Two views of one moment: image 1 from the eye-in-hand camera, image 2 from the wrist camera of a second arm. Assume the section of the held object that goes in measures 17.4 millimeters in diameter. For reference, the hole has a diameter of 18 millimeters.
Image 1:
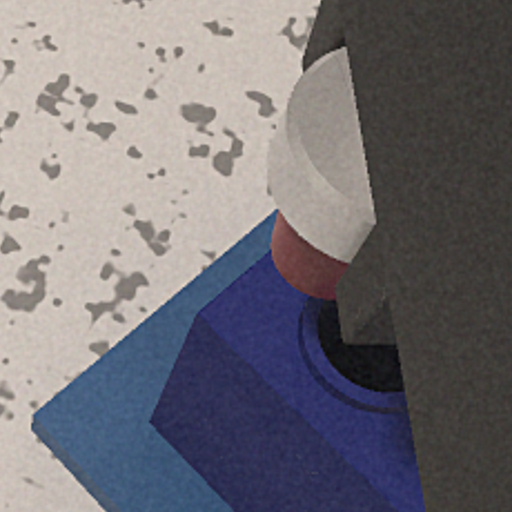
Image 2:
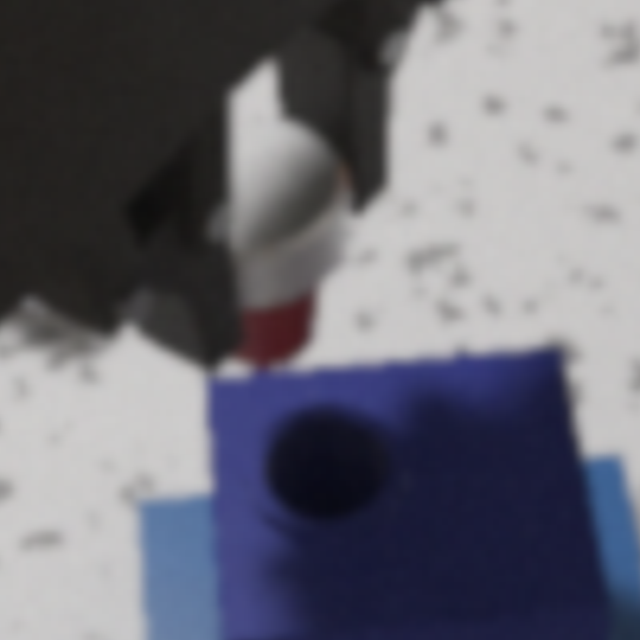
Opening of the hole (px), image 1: (378, 334)
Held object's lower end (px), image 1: (323, 251)
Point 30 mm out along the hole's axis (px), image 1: (458, 240)
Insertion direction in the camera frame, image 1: [-0.03, 0.43, 0.90]
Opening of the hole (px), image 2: (326, 467)
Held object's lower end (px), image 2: (266, 329)
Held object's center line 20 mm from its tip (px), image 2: (255, 234)
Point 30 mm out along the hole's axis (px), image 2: (315, 335)
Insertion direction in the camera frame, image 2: [0.02, 0.42, 0.91]
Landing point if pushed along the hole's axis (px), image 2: (274, 405)
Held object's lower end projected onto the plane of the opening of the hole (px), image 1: (290, 304)
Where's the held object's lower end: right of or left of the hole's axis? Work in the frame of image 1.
Left
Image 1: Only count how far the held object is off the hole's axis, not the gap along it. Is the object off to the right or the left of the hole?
It's off to the left.
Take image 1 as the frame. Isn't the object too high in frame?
Yes
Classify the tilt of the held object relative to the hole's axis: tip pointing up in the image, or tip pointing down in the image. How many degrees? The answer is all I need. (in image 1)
0.0°
